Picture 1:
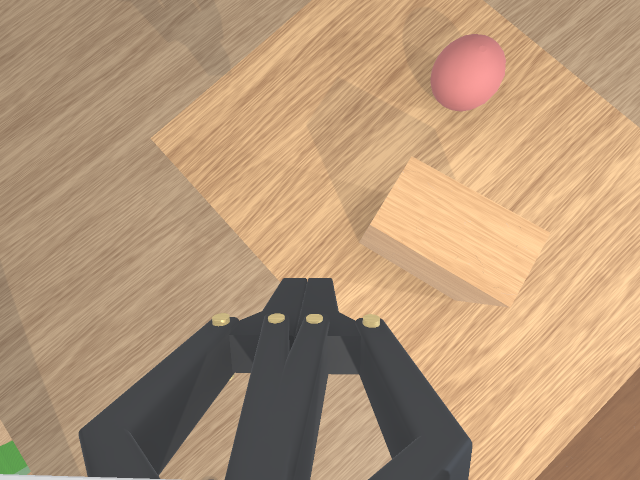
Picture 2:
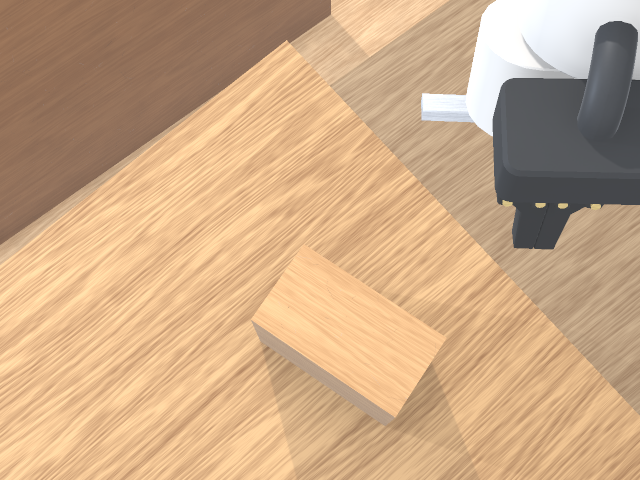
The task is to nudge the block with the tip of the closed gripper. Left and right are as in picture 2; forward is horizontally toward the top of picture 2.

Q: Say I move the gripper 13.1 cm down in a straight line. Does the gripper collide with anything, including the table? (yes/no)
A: no
